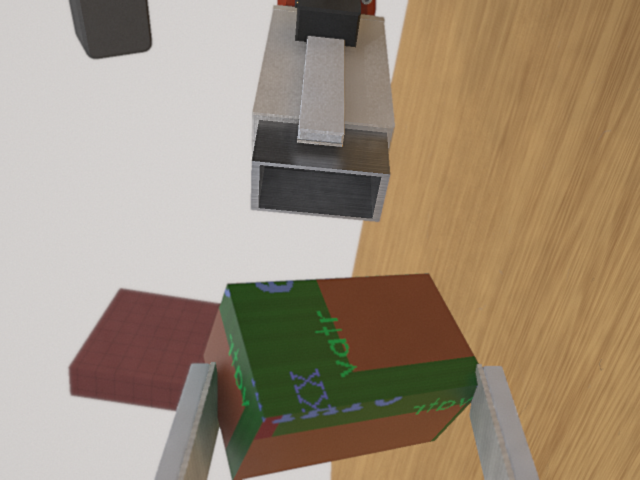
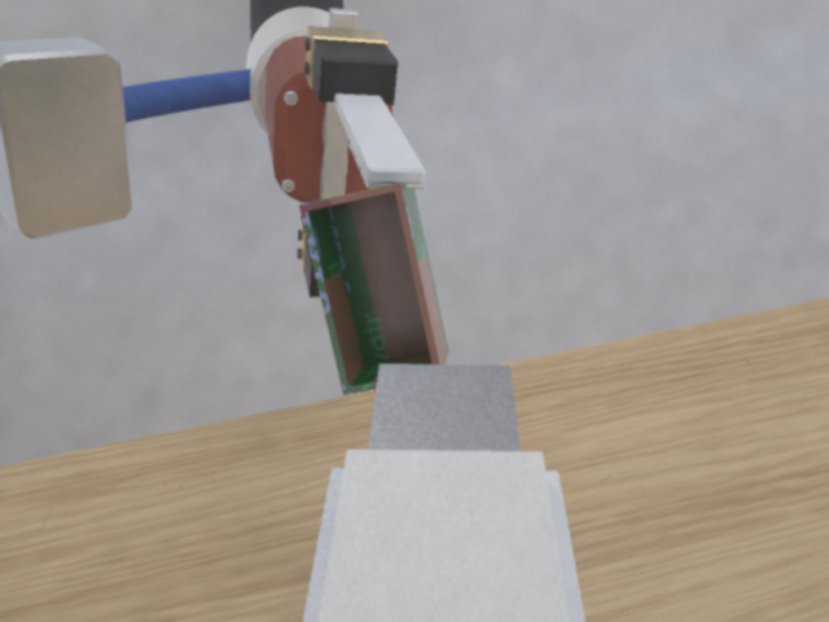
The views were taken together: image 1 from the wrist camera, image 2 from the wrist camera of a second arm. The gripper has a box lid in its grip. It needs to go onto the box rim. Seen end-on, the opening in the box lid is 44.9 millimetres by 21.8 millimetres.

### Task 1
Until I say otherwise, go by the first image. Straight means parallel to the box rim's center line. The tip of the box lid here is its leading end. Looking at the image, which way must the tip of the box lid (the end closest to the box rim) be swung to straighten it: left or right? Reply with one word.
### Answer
right
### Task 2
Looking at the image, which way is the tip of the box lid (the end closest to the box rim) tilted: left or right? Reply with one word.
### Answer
left
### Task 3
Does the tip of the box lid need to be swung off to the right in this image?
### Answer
Yes.
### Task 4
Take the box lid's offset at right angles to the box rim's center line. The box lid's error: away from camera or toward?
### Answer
Toward the camera.
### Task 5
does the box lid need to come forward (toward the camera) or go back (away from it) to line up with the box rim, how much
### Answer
back, 17.9 mm
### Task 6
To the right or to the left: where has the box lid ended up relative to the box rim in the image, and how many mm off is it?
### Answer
To the right, 1.4 mm
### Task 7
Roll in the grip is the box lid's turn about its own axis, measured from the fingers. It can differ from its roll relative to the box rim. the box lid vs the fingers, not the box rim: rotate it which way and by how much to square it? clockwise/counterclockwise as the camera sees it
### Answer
counterclockwise, 21.0°
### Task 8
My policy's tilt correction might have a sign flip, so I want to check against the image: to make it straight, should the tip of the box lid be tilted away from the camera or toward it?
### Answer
The tip should be tilted away from the camera.
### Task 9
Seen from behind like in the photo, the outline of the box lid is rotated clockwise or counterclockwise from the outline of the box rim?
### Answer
clockwise
